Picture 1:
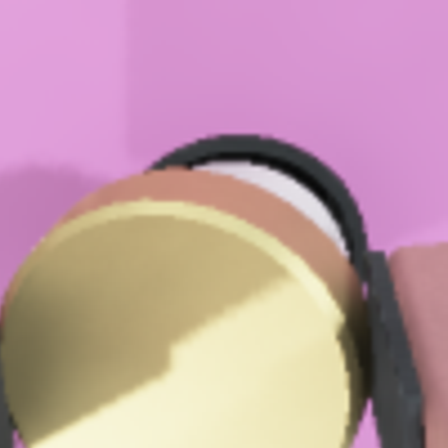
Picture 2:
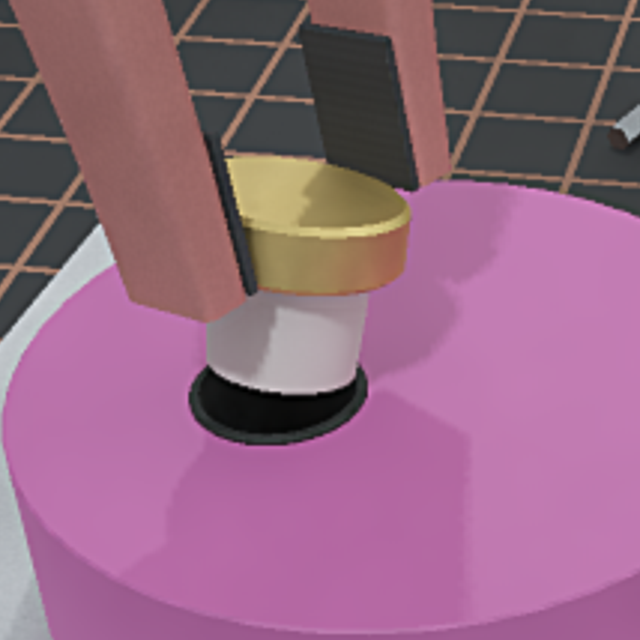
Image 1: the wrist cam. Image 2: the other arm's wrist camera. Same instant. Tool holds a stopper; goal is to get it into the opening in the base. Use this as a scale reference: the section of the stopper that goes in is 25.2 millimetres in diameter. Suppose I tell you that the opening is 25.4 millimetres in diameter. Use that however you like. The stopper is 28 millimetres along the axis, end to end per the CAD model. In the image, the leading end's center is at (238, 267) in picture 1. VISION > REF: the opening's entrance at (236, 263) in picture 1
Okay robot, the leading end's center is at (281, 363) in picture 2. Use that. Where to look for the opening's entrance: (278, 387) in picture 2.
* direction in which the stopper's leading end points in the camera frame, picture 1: [0.30, -0.38, 0.88]
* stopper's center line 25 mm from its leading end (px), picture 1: (178, 369)

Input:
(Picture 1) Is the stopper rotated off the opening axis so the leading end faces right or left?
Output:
right
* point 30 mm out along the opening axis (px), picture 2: (254, 221)

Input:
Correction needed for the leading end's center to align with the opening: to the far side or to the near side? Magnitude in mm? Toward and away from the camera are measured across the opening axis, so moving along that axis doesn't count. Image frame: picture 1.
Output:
far side, 1.5 mm

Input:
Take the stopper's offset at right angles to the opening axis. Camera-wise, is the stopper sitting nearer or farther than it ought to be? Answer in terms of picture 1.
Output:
nearer
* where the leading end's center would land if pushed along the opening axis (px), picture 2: (285, 390)
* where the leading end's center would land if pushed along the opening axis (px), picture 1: (235, 250)
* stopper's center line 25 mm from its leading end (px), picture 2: (294, 210)
